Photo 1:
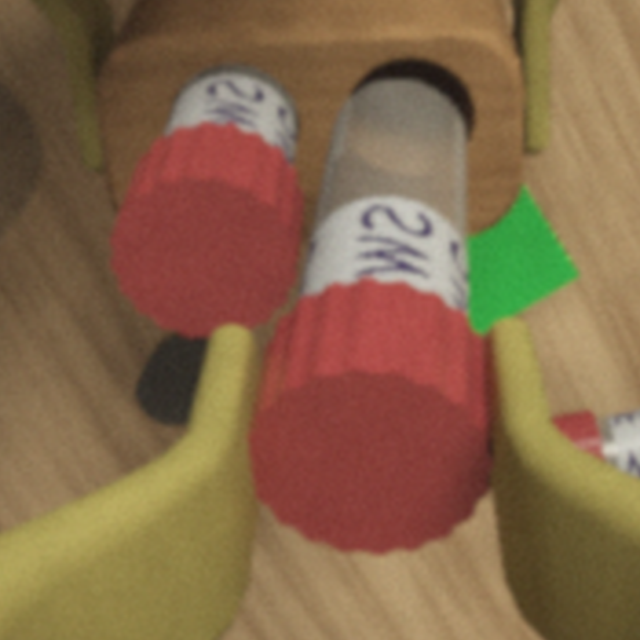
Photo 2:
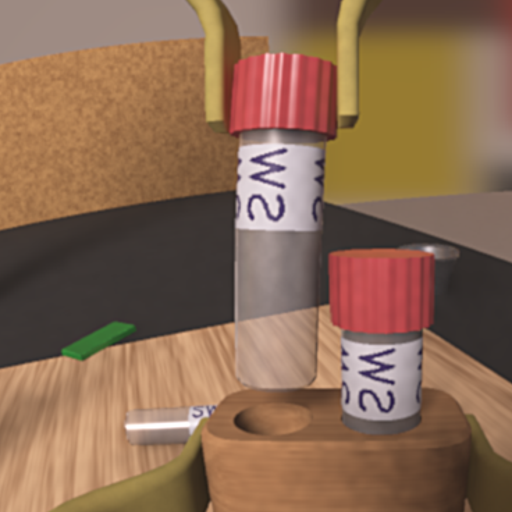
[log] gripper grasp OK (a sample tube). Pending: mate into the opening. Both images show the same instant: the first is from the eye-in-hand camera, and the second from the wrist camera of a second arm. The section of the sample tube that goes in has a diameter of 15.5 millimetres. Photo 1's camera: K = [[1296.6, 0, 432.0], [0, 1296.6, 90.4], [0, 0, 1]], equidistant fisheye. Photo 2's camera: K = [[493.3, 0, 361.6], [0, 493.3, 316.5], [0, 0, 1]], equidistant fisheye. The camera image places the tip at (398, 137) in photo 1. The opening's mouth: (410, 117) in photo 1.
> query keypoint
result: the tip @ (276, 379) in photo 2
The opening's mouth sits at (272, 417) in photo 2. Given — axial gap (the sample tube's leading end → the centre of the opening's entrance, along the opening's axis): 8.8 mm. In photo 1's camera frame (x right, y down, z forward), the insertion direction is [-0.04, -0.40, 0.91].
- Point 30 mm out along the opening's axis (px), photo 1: (417, 241)
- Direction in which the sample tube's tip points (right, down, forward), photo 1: [0.02, -0.41, 0.91]
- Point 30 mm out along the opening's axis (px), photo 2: (264, 268)
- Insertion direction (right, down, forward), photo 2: [0.01, 0.98, 0.21]
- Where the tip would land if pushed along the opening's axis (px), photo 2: (279, 421)
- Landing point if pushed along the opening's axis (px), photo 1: (397, 106)

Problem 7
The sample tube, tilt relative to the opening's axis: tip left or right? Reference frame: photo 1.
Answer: Right

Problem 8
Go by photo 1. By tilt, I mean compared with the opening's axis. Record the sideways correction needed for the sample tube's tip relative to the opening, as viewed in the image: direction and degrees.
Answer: Left, 3.2°

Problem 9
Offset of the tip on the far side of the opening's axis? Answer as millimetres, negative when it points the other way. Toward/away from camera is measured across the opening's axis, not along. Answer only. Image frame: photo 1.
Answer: -2

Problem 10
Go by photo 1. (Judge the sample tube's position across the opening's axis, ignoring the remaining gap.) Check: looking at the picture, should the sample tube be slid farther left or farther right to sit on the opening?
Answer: Farther right

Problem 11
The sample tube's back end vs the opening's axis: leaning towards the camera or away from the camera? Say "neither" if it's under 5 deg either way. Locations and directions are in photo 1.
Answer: neither
